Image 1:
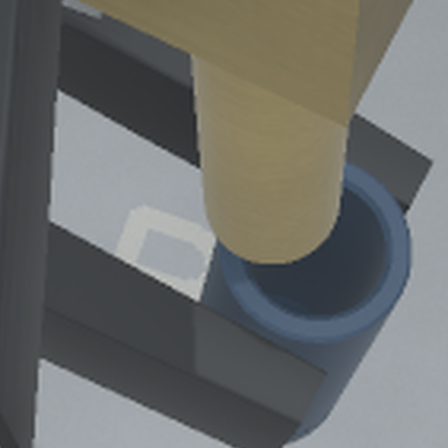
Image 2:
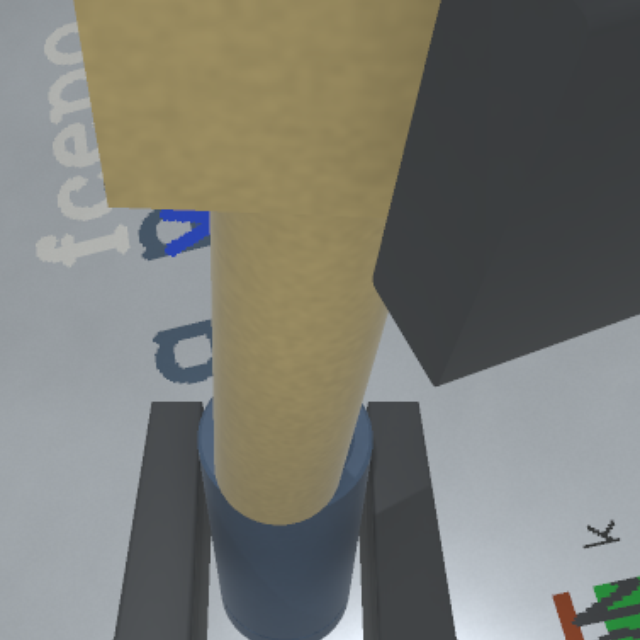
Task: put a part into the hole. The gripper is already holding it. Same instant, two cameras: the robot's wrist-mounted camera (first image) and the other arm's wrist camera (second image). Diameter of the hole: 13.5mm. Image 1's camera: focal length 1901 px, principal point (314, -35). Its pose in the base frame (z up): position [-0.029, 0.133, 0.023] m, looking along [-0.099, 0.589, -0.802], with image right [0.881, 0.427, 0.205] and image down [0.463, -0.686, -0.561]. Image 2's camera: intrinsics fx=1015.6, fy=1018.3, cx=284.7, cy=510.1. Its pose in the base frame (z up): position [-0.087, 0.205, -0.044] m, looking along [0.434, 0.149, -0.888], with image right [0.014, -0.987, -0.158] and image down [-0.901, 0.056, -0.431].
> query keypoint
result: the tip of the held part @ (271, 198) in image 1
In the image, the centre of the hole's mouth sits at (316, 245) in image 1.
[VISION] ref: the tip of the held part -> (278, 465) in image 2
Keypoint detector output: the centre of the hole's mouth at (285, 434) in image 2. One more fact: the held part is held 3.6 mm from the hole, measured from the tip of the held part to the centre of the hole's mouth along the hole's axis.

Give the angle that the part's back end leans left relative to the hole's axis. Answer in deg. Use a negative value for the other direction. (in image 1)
5.8

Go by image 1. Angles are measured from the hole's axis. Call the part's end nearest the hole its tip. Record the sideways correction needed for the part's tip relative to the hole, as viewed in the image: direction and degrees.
Left, 5.8°

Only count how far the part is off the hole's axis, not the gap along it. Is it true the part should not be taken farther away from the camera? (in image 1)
Yes

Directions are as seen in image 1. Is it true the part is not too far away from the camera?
No

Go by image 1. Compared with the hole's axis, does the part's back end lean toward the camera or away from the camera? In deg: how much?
2.7° toward

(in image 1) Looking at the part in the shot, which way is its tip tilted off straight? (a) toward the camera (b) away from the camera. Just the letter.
b

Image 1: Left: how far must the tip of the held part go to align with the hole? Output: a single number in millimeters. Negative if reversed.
-5.5
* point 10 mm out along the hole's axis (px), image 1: (331, 209)
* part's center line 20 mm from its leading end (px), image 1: (272, 119)
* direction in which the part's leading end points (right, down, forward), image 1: [-0.02, 0.44, 0.90]
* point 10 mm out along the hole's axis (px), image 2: (285, 382)
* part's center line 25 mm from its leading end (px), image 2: (294, 337)
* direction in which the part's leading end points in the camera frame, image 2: [-0.06, 0.35, 0.94]
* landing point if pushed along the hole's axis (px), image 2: (278, 481)
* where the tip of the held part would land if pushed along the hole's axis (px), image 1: (267, 211)

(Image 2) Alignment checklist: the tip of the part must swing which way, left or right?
right

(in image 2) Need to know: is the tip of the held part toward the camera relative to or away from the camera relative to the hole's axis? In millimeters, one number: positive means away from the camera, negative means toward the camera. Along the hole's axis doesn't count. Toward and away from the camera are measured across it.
-5.6

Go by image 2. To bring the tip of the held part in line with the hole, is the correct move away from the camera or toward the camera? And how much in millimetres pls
5.6 mm away
